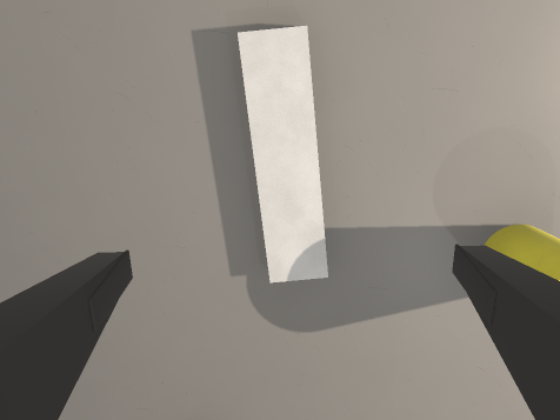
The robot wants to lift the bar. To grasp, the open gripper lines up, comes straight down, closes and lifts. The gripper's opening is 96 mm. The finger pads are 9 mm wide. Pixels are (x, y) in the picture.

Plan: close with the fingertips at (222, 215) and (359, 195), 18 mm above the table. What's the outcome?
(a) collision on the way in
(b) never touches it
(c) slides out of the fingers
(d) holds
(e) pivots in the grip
b
